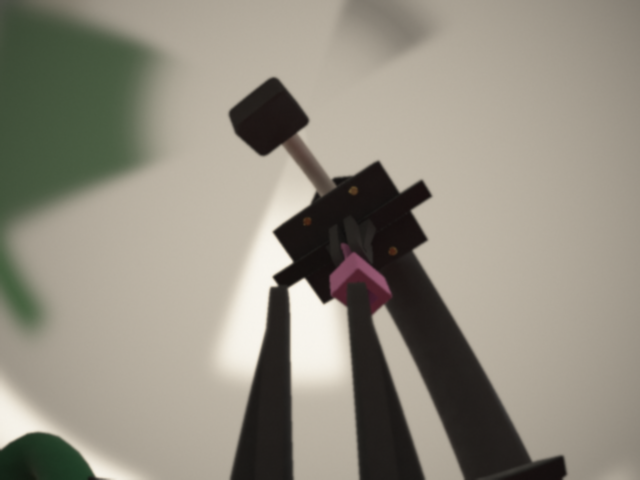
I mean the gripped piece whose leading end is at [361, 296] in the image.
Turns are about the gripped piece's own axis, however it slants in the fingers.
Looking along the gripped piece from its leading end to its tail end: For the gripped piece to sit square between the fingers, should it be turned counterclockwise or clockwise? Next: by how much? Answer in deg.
15° clockwise
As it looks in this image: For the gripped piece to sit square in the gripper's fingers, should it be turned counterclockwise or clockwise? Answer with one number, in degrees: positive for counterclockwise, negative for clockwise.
-15
